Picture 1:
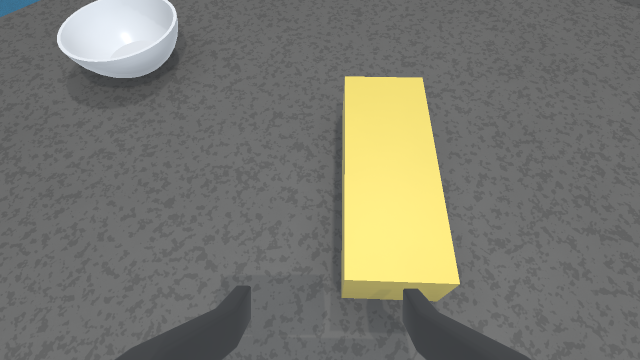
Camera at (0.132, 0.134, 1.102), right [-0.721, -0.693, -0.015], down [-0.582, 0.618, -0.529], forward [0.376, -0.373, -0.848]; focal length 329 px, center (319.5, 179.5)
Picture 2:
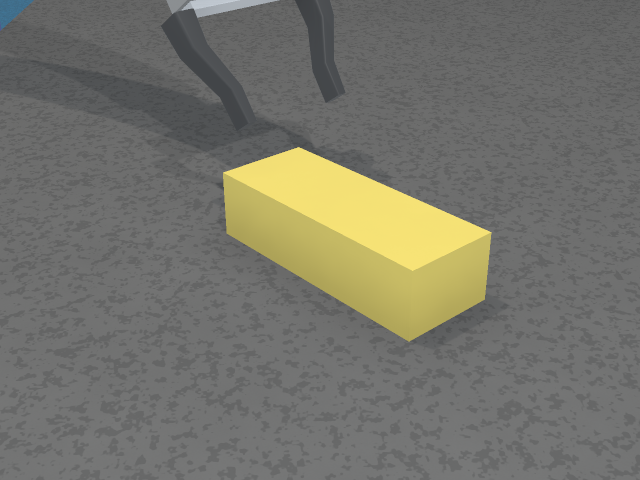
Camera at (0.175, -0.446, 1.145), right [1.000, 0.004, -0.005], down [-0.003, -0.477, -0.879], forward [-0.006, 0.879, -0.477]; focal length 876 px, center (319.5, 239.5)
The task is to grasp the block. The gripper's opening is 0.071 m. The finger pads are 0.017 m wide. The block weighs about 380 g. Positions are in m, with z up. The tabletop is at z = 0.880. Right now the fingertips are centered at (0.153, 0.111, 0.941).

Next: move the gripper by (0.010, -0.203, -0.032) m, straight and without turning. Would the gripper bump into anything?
Yes

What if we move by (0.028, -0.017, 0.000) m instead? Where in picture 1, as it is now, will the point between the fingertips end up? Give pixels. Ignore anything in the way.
(308, 241)

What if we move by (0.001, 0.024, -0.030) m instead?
(292, 350)
